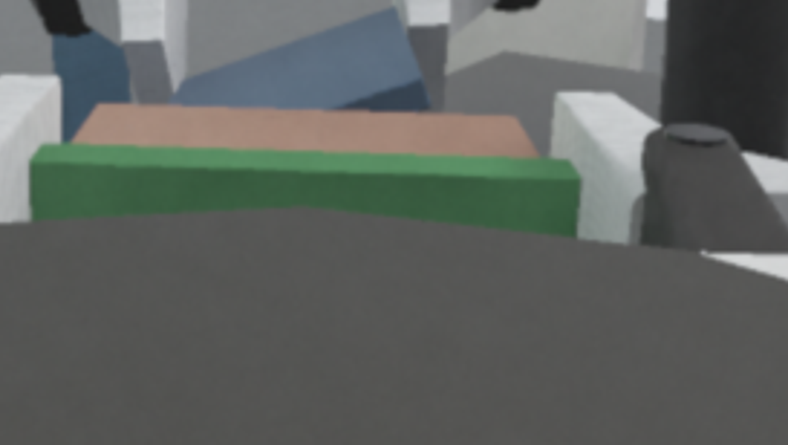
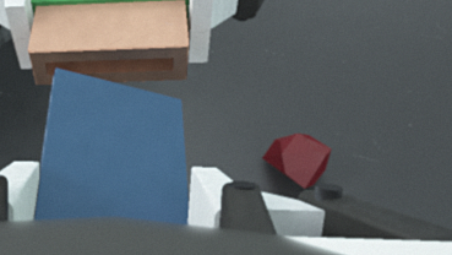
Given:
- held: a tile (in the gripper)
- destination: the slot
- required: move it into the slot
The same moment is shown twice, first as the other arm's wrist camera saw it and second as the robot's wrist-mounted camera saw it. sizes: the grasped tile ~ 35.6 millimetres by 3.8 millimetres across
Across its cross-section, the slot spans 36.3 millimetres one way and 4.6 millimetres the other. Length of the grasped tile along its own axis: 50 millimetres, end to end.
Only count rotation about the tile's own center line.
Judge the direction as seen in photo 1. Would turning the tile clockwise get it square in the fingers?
Yes
